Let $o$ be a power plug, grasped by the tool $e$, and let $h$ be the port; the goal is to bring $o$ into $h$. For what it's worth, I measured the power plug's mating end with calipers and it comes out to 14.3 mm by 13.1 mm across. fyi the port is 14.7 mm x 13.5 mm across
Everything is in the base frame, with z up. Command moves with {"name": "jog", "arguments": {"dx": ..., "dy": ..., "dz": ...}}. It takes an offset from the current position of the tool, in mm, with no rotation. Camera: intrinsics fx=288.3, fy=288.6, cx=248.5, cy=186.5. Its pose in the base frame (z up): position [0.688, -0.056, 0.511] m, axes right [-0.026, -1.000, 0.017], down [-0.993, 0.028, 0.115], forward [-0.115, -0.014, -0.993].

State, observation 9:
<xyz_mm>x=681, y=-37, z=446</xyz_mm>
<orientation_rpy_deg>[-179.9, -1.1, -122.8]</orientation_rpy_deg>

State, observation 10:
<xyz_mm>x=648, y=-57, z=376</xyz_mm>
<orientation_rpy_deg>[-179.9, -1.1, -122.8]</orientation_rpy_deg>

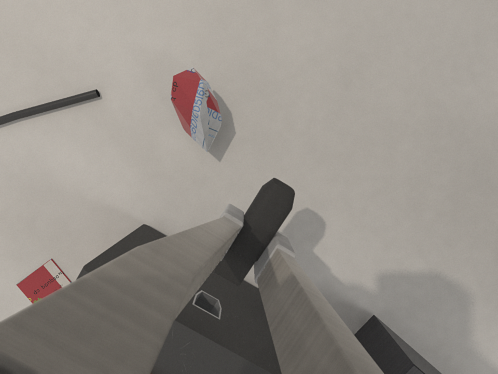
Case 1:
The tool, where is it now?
x=648, y=-57, z=376
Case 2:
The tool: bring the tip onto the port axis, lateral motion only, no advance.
{"name": "jog", "arguments": {"dx": 0, "dy": 0, "dz": -4}}
